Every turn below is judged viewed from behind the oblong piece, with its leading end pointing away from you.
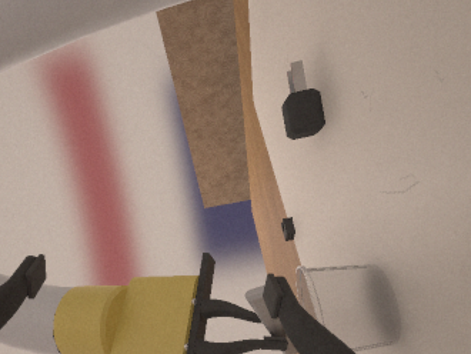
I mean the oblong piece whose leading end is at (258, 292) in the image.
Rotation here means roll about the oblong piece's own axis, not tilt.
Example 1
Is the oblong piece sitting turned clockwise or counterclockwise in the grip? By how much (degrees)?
Clockwise, 18°
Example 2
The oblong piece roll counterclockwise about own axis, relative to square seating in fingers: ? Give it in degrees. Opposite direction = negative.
-18
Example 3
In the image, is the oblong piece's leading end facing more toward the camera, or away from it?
Toward
